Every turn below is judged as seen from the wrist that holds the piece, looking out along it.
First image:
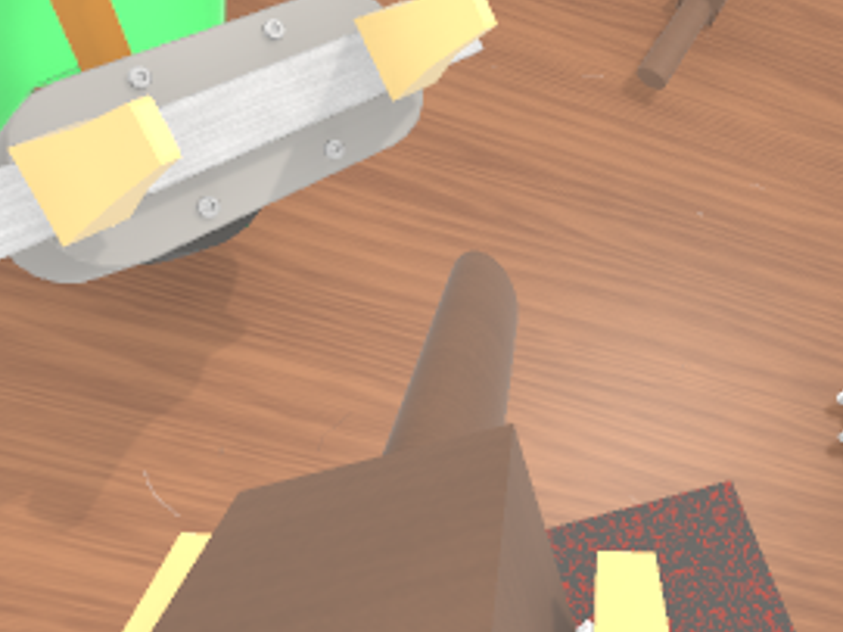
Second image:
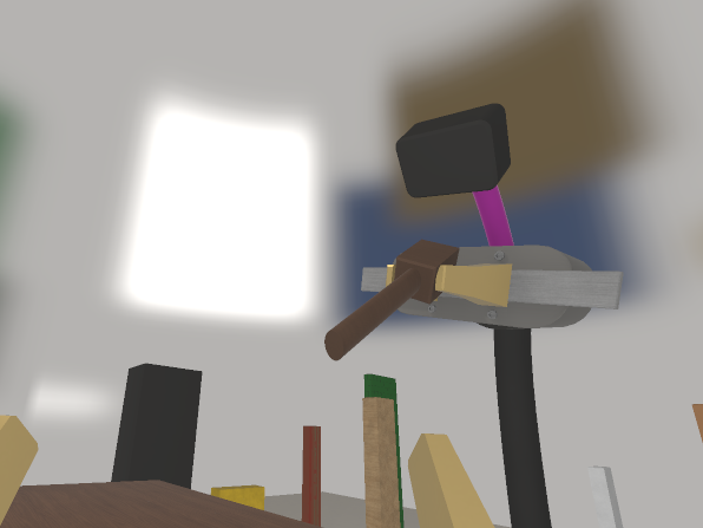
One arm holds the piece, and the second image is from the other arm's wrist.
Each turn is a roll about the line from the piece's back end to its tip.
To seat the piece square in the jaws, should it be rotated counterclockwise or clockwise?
Clockwise

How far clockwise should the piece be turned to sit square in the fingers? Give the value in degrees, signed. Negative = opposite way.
16.5
